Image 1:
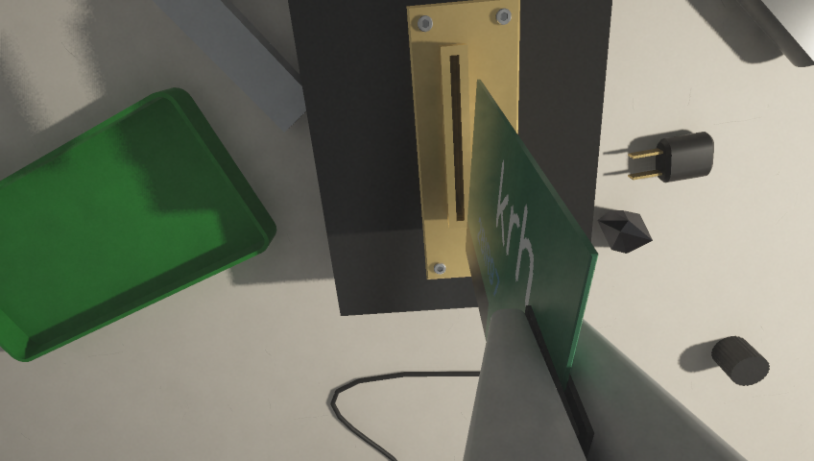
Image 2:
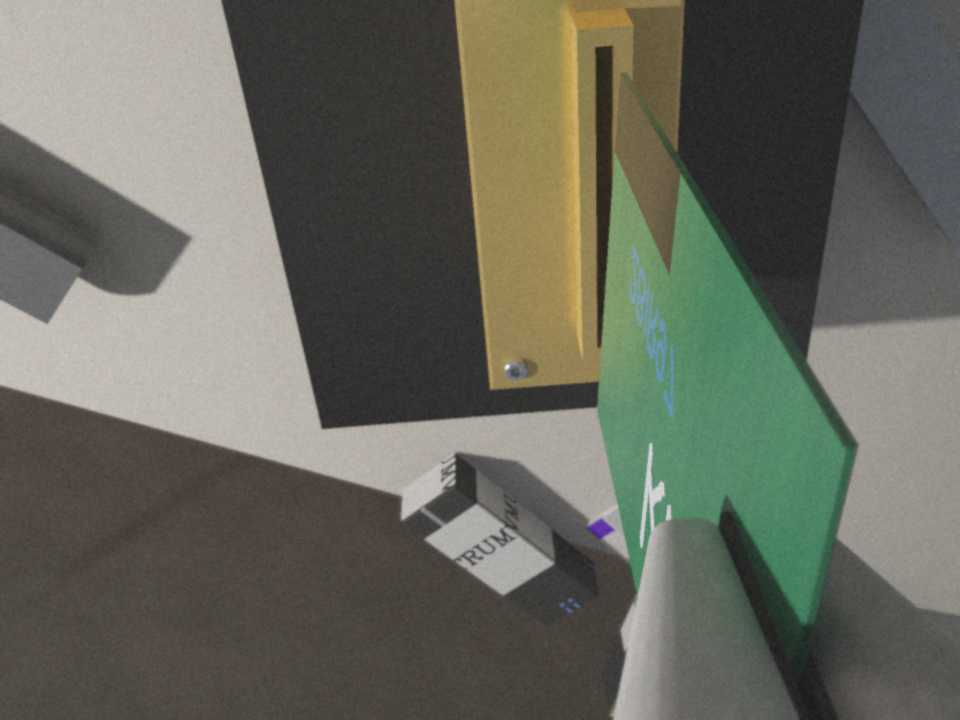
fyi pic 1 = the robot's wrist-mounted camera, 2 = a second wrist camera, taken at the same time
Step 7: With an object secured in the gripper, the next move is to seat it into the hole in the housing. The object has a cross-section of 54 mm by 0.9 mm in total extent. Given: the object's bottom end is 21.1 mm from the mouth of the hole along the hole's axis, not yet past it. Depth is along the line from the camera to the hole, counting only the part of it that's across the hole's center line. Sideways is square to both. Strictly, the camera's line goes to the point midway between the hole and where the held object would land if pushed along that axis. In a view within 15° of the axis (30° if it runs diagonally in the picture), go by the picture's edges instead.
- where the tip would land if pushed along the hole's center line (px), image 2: (592, 194)
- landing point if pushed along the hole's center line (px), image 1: (464, 154)
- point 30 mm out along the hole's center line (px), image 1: (468, 169)

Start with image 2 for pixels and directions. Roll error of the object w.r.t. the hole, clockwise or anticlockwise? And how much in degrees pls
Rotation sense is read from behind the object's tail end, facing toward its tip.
4 degrees clockwise

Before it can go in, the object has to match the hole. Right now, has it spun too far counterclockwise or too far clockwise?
clockwise

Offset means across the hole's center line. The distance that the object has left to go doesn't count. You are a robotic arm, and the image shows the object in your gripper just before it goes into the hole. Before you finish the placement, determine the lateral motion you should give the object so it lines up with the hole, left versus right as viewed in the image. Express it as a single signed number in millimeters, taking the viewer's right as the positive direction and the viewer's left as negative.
+1.1 mm

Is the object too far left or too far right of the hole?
left
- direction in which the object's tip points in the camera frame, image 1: [-0.01, -0.50, 0.86]
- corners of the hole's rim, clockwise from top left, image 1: (449, 55), (459, 54), (464, 220), (456, 221)

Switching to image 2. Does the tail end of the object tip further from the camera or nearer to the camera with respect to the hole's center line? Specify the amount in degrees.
6 degrees nearer

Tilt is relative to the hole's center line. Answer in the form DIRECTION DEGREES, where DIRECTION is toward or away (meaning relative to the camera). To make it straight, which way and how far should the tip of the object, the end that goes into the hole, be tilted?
toward 6
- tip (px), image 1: (472, 172)
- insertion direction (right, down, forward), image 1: [0.00, -0.41, 0.91]
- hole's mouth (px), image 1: (457, 144)
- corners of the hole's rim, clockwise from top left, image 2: (595, 46), (614, 45), (612, 346), (597, 348)

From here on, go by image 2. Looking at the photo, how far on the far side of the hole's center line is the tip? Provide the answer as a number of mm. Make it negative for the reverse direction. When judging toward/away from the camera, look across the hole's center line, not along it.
-4.0

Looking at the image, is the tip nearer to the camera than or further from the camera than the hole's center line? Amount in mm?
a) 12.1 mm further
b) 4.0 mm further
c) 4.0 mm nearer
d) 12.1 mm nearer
c
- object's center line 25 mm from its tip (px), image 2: (636, 339)
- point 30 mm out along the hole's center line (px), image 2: (633, 310)
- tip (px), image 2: (610, 258)
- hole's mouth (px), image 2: (604, 212)
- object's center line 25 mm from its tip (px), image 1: (485, 211)

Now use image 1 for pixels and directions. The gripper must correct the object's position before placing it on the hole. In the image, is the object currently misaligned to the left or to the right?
To the right

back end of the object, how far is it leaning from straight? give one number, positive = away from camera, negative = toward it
+6°
